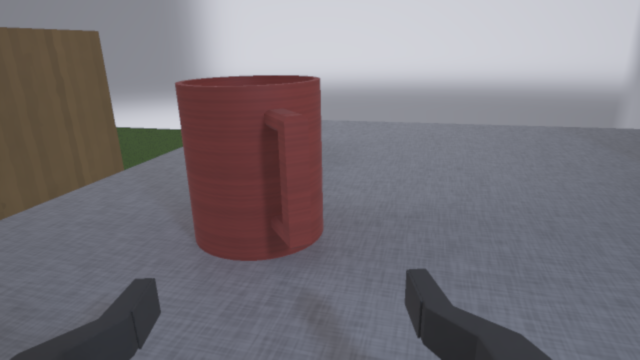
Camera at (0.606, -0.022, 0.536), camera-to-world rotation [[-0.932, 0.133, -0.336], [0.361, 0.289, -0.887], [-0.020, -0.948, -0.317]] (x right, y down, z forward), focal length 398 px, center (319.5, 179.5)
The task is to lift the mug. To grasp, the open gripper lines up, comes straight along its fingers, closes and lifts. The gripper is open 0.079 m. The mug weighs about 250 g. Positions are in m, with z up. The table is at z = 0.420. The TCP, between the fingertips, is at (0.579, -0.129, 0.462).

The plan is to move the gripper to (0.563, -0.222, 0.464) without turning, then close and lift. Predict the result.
It's held firmly, and lifts cleanly.
